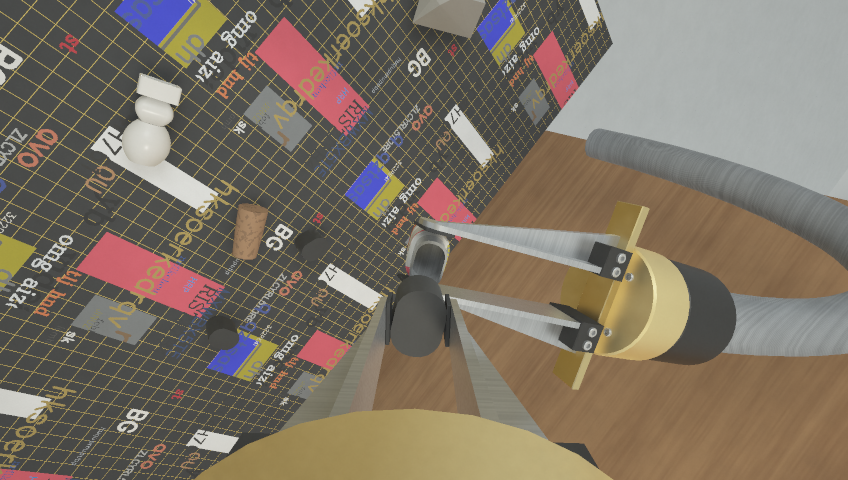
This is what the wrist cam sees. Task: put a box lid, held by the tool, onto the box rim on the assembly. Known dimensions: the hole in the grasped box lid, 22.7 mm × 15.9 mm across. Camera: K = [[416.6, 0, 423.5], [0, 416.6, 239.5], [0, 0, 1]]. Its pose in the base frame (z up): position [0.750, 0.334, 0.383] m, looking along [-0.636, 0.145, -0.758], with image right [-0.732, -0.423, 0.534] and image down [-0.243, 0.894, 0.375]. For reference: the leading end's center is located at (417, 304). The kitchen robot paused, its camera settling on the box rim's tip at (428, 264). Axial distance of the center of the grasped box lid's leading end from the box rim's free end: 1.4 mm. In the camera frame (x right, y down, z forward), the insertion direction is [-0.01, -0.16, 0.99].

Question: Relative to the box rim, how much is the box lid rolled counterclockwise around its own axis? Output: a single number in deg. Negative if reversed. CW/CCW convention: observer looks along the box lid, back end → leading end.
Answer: 3
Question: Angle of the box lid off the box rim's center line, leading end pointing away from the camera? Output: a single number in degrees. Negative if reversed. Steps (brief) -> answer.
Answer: Leading end at (417, 304)
20 mm back along its center line: (418, 320)
If it were straight, that would be at (416, 320)
The difference has a component of 0.4 px away from the camera
At about 2.4 px/mm, that's 0.4 / 2.4 = 0.2 mm
Its back end leans asin(0.2 / 20) = 1° that way, so its leading end points toward the camera
Answer: -1
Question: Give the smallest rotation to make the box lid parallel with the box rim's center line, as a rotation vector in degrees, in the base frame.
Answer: [0, 2, 0]
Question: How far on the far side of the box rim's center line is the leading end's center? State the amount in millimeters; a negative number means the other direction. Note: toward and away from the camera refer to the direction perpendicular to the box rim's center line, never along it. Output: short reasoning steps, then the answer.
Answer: Leading end at (417, 304), box rim at (428, 264)
Gap along the axis ≈ 1.4 mm
Pushed straight on, it lands at (417, 303)
Its miss has a component of 38.2 px away from the camera
Scale that way ≈ 2.18 px/mm
Offset = 38.2 / 2.18 = 17.5 mm
Answer: 17.5
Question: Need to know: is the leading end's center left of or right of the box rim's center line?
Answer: Left
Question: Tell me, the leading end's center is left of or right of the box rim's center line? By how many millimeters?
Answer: Left, 5.4 mm
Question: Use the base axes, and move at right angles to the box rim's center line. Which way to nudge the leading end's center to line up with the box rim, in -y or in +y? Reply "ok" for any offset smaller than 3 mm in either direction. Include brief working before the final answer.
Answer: Move right ≈ 5.4 mm, along [-0.73, -0.45, 0.52]
Move away from the camera ≈ -17.5 mm, along [-0.36, 0.90, 0.26]
y: 5.4 × -0.45 + -17.5 × 0.9 = -18.2 mm
Answer: -y
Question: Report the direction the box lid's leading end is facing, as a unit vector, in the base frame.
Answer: [-0.55, 0.01, -0.83]
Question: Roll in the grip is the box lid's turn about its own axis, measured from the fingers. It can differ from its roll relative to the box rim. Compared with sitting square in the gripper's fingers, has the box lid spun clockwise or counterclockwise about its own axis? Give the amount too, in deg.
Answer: Clockwise, 11°
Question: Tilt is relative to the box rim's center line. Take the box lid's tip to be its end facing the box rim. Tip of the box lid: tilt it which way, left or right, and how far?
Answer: 2° to the right
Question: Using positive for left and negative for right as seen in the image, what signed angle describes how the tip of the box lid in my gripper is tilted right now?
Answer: 2°
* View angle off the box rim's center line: 13°
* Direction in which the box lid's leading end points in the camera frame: [-0.04, -0.17, 0.98]
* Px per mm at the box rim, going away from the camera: 2.2
